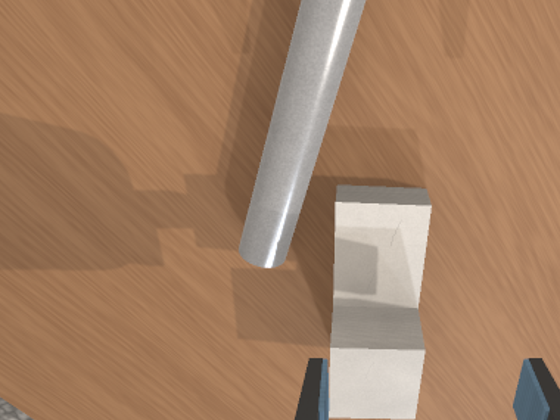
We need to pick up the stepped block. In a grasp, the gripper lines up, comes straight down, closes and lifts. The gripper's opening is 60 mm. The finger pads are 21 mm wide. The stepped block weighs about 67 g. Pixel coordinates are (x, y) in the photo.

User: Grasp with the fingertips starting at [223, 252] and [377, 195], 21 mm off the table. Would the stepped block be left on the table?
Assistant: Yes.
